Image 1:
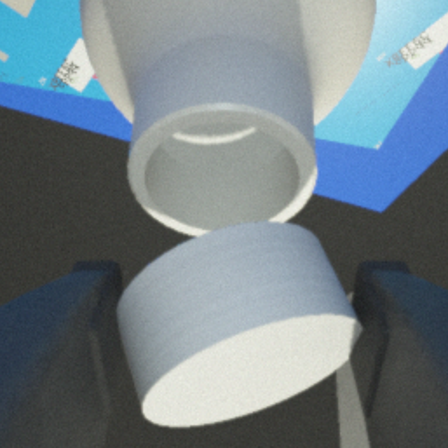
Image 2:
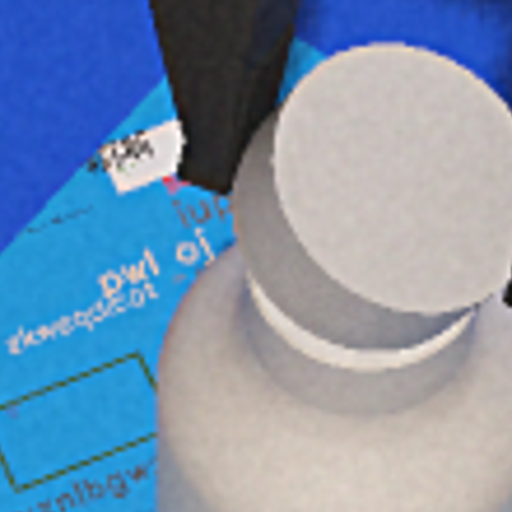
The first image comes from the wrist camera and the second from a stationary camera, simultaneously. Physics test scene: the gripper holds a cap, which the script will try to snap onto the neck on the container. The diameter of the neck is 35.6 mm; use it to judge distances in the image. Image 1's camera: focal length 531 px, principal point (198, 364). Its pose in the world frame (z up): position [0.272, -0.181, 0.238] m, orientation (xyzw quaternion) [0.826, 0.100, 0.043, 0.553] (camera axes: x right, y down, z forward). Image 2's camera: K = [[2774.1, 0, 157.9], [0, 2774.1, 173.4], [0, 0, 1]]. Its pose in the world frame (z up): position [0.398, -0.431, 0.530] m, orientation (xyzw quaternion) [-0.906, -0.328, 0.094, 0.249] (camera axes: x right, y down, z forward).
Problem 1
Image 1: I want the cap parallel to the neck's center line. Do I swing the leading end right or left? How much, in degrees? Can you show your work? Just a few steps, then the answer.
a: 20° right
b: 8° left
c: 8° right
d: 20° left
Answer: Leading end at (220, 293)
10 mm back along its center line: (238, 340)
If it were straight, that would be at (219, 343)
The difference has a component of 19.6 px right
At about 5.67 px/mm, that's 19.6 / 5.67 = 3.5 mm
Its back end leans asin(3.5 / 10) = 20° that way, so its leading end points left
Final answer: a
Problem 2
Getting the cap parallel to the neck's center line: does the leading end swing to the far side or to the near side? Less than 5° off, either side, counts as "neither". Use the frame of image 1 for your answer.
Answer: neither
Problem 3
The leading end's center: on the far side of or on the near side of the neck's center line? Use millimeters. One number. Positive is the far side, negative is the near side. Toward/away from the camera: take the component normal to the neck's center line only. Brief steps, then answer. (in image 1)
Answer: Image 1: leading end at (220, 293), neck at (221, 184)
Image 2: leading end at (360, 220), neck at (365, 261)
Let g be the gap along the axis, d the offset away from image 1's camera, and s the offset to the right in image 1
s ≈ 0.4 mm
In image 1 it looks 19.1 mm out along the axis: 0.75 g + 0.66 d = 19.1
In image 2 it looks 5.6 mm out along the axis: 0.49 g - 0.83 d - 0.28 s = 5.6
Solving: g = 20.7 mm, d = 5.4 mm
Final answer: 5.4
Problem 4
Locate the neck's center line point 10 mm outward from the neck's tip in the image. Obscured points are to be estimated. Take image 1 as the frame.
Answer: (220, 227)
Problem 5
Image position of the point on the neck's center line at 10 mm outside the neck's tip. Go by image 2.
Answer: (369, 228)
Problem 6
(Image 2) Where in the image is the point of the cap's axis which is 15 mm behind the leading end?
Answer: (401, 183)
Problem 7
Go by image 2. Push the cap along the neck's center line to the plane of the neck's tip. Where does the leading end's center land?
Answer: (353, 290)
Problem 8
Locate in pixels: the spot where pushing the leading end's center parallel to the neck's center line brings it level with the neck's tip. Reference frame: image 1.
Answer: (222, 203)
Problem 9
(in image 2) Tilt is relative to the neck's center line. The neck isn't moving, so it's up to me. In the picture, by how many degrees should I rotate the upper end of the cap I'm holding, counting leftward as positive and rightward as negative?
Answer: 19°
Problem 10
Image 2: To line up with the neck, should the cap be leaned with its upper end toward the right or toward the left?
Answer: Its upper end should be leaned toward the left.
